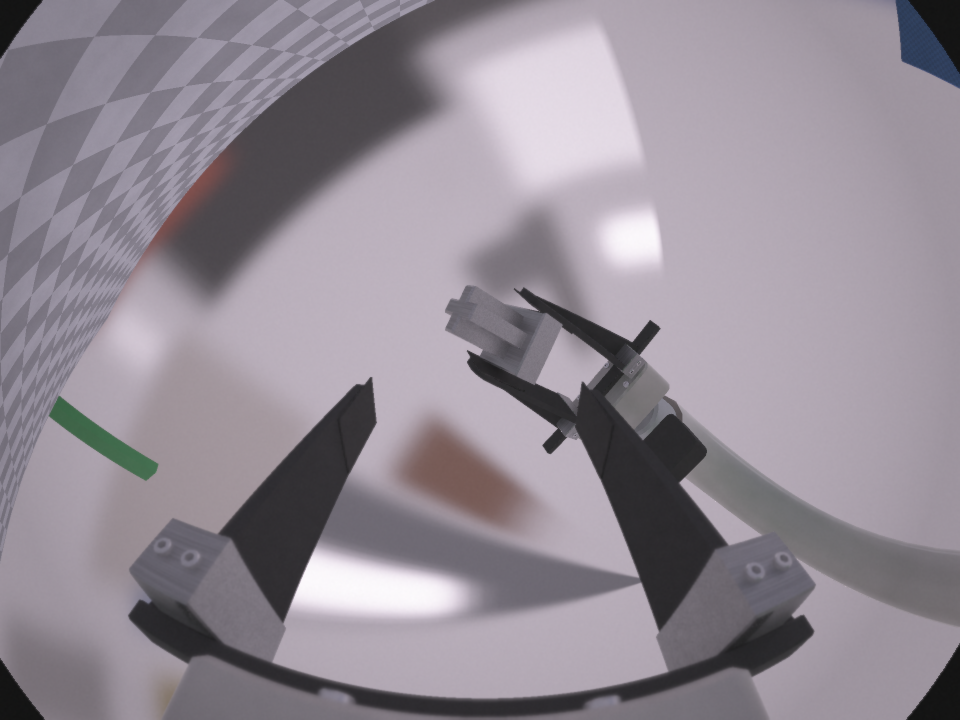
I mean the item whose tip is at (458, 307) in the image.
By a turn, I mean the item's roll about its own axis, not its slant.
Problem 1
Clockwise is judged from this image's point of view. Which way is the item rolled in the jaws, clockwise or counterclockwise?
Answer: counterclockwise
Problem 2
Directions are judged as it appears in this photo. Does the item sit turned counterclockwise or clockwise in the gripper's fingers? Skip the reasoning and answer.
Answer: counterclockwise
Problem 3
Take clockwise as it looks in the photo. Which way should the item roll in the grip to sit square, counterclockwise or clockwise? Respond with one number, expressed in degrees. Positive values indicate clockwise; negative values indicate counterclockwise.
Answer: +20
